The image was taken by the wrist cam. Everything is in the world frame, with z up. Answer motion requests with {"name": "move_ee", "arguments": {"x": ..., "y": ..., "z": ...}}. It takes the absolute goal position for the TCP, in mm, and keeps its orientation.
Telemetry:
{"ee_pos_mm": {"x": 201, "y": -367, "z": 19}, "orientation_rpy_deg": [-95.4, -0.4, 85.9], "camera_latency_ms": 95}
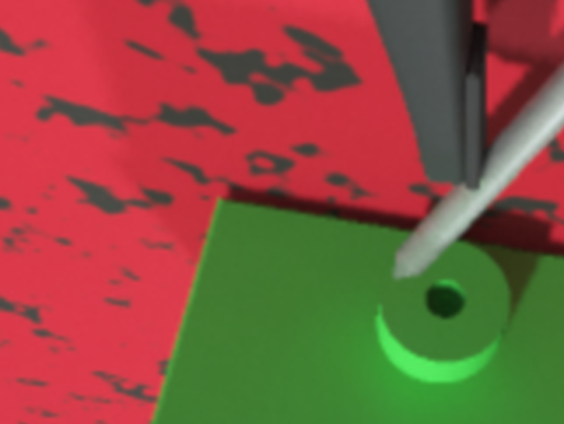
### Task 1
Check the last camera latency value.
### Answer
95 ms
